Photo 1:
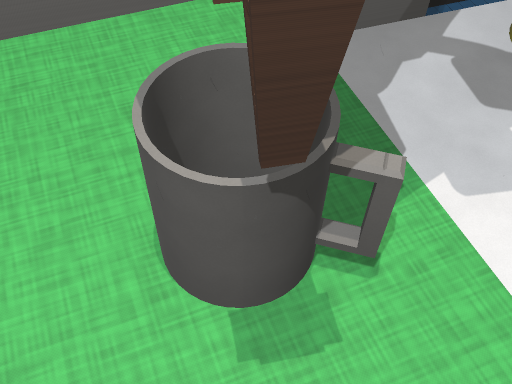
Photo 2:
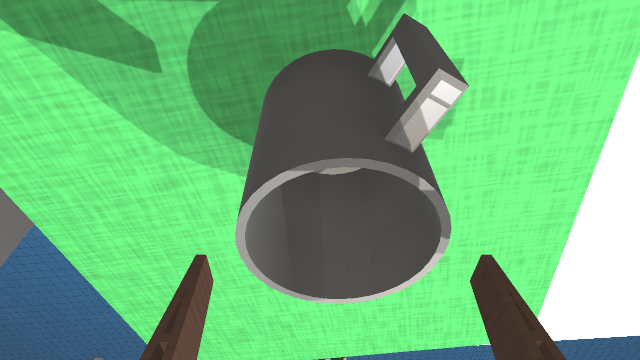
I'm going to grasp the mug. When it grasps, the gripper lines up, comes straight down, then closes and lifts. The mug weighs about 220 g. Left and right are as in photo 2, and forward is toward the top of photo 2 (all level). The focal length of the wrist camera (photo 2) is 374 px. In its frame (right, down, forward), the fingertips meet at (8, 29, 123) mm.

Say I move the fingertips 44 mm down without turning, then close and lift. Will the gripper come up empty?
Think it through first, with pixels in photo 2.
Open fingertips: (234, 182) and (441, 183)
Their height above the table: 61 mm
Way in: clear.
The fingers overlap it by 29 mm from their tips.
Width at the pads: 78 mm
Once gripped, the pads press on it head-on.
Weight: about 220 g
Center of mass: (343, 151), 3 mm horizontally from the middle of where it's gripped
The pads can hold that.
Answer: No

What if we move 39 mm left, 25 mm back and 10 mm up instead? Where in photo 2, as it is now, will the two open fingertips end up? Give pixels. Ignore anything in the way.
(103, 338) and (355, 337)

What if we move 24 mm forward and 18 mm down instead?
(207, 176) and (476, 177)

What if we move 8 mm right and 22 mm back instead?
(242, 305) and (480, 304)
